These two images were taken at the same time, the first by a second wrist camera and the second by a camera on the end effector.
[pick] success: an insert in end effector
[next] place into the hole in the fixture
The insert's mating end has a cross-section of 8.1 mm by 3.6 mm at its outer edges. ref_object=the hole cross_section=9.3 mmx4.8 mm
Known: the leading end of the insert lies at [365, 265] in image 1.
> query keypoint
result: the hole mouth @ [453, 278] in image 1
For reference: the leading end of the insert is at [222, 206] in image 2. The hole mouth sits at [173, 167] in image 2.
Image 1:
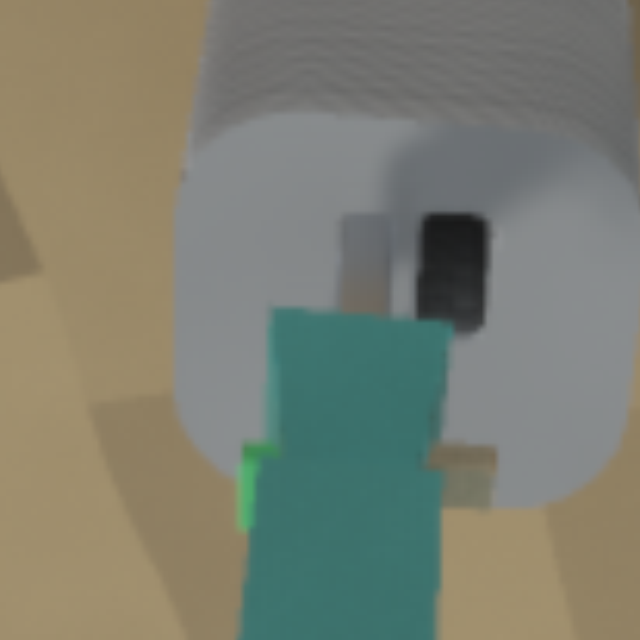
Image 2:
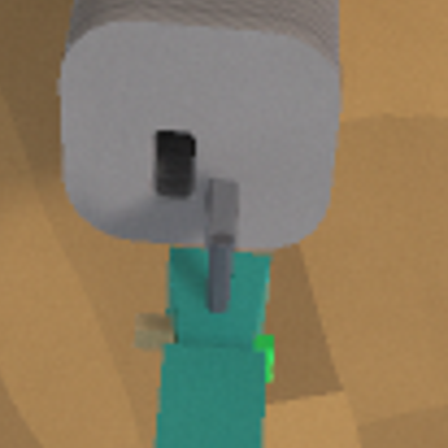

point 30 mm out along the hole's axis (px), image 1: [448, 547]
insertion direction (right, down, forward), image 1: [-0.02, -0.66, 0.75]
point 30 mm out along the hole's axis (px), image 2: [155, 340]
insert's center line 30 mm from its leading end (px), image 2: [212, 384]
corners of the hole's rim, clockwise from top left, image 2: [153, 132], [195, 135], [193, 201], [152, 198]
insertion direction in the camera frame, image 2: [-0.01, -0.76, 0.65]
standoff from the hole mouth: 3.4 mm
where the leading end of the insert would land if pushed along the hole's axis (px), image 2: [223, 188]
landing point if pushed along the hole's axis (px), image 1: [366, 238]
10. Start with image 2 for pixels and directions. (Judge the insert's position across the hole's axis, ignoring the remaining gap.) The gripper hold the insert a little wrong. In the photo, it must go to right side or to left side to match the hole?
Left side
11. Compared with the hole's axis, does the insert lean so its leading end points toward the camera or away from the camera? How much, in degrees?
0°
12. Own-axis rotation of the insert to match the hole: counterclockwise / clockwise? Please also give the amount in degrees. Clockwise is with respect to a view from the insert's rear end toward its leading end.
counterclockwise, 1°
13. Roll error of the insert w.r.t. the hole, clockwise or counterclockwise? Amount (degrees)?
clockwise, 1°
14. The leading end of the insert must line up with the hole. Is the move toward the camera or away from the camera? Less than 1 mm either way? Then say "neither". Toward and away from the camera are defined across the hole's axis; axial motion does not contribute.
toward
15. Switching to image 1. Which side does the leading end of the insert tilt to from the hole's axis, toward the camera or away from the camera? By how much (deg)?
0°
